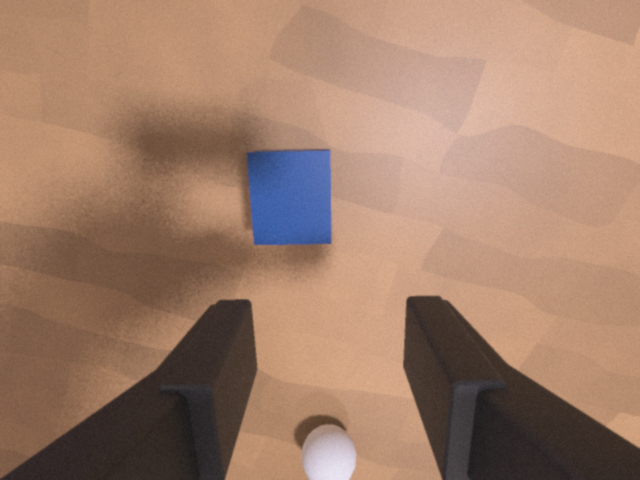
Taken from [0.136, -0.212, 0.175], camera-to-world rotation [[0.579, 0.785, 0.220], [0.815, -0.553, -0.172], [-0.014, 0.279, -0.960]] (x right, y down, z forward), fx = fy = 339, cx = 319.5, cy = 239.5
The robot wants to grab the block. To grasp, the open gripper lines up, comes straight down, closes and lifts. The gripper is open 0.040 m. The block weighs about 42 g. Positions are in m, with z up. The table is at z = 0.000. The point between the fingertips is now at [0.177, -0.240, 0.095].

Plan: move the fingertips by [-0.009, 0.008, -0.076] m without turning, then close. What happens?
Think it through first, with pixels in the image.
Open fingertips: [288, 224] and [372, 222]
Their height above the table: 0.019 m
Way in: a finger hits the block at [264, 244].
Answer: A finger hits the block on the way in.

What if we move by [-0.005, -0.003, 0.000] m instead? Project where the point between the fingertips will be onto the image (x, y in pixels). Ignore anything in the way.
[309, 325]

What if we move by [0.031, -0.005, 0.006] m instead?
[379, 436]
